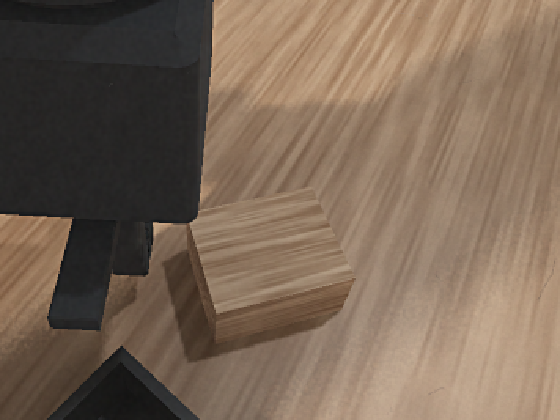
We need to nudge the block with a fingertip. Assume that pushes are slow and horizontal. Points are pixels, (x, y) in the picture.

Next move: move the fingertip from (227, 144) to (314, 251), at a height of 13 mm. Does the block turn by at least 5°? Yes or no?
Yes
